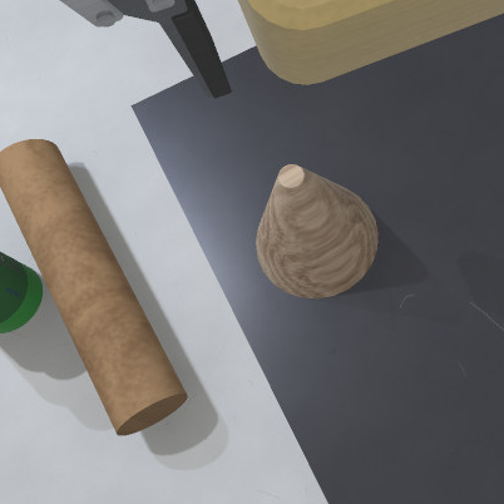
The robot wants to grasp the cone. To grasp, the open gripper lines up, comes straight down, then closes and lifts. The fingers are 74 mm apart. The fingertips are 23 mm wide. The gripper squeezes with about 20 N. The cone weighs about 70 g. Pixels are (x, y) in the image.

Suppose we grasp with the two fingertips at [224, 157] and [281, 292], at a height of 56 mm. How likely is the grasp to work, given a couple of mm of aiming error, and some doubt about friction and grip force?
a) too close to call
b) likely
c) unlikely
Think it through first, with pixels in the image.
Way in: clear.
The fingers overlap it by 3 mm from their tips.
They only catch its edge, so the first finger pushes it aside.
Answer: c
